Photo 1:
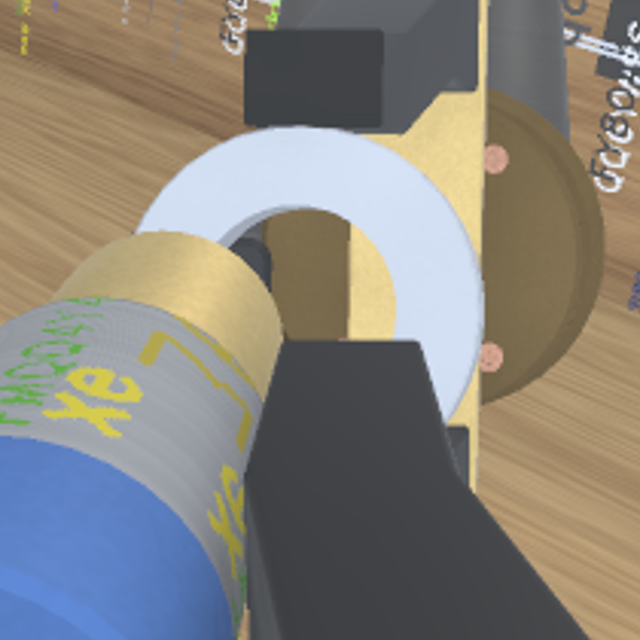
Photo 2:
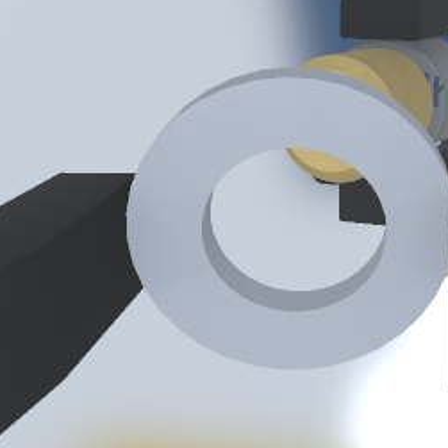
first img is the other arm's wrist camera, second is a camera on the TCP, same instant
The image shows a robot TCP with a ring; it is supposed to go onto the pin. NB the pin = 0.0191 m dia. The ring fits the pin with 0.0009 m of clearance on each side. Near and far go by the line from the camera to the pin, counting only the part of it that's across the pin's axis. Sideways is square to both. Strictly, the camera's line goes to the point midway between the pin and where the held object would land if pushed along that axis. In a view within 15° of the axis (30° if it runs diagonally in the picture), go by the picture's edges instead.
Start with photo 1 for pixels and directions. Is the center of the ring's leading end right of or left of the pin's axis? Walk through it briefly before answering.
Leading end at (292, 309), pin at (172, 333)
Gap along the axis ≈ 18.8 mm
Pushed straight on, it lands at (272, 382)
Its miss has a component of 111.4 px right
Scale that way ≈ 11.84 px/mm
Offset = 111.4 / 11.84 = 9.4 mm
Answer: Right

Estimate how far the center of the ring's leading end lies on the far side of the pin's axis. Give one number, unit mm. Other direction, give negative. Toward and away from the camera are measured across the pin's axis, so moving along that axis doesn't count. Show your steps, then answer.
Leading end at (292, 309), pin at (172, 333)
Gap along the axis ≈ 18.8 mm
Pushed straight on, it lands at (272, 382)
Its miss has a component of 10.3 px away from the camera
Scale that way ≈ 11.01 px/mm
Offset = 10.3 / 11.01 = 0.9 mm
Answer: 0.9

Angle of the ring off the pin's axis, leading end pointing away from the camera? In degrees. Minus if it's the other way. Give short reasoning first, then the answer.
Leading end at (292, 309)
10 mm back along its center line: (318, 310)
If it were straight, that would be at (301, 279)
The difference has a component of 21.1 px away from the camera
At about 8.86 px/mm, that's 21.1 / 8.86 = 2.4 mm
Its rear end leans asin(2.4 / 10) = 14° that way, so its leading end points towards the camera
Answer: -14

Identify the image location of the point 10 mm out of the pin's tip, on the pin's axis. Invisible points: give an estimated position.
(192, 295)

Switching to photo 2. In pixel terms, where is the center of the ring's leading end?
(299, 215)

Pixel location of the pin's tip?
(329, 121)

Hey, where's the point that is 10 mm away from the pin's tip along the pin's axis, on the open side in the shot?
(298, 132)

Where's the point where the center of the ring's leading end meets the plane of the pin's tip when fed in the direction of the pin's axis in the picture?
(357, 180)
